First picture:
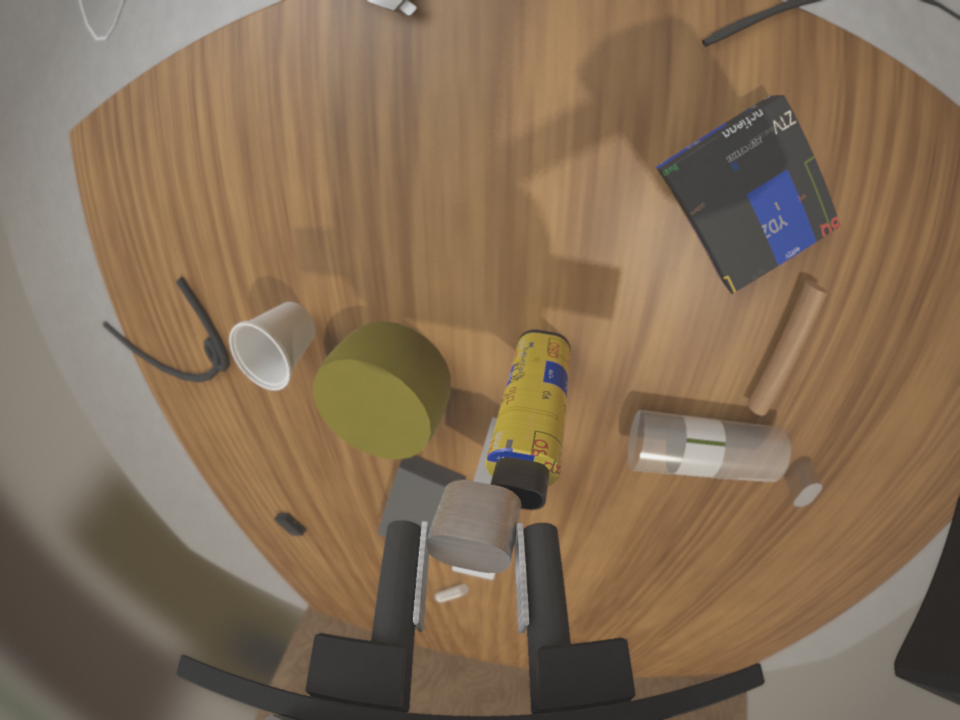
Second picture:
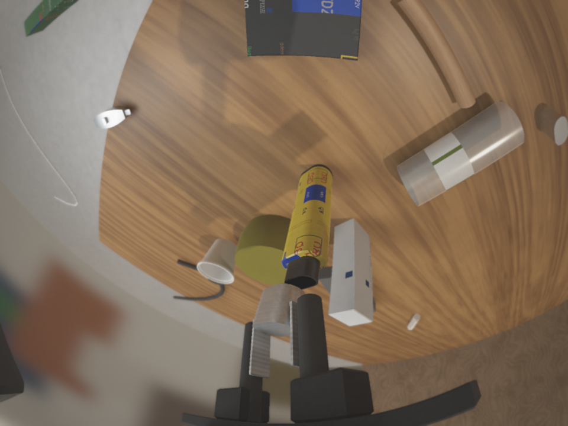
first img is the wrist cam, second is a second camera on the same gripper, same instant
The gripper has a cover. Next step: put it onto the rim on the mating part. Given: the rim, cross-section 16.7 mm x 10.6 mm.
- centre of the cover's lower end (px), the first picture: (482, 500)
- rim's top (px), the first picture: (516, 497)
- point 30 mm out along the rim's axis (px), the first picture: (496, 593)
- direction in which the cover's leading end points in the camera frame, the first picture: [0.21, -0.51, 0.83]
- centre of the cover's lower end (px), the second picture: (284, 293)
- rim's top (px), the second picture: (300, 283)
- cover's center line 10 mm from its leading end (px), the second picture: (279, 312)
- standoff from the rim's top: 4 mm
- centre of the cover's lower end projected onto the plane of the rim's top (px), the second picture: (285, 286)
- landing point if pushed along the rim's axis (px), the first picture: (485, 490)
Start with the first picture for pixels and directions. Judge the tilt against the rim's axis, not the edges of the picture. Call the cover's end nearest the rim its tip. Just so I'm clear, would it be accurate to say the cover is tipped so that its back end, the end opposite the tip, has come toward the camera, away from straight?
Yes
